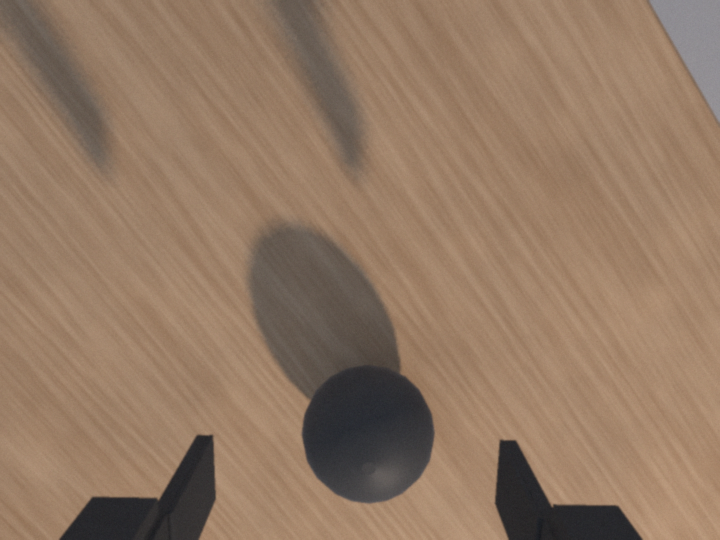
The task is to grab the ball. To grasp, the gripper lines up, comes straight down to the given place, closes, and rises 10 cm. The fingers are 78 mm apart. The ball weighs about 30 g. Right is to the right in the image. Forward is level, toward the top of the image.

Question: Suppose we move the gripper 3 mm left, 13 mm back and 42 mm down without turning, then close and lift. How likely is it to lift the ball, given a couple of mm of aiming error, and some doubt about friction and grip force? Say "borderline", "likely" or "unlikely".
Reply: likely

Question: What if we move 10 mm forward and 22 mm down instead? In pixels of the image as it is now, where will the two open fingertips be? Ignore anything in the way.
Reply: [231, 397] and [481, 401]

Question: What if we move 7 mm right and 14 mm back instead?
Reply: [242, 510] and [519, 515]

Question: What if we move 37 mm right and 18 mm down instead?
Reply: [350, 434] and [602, 438]

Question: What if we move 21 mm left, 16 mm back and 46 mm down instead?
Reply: [192, 436] and [407, 440]

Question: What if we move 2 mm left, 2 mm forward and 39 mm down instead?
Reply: [239, 397] and [465, 401]

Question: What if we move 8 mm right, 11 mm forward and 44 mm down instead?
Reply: [270, 369] and [492, 373]
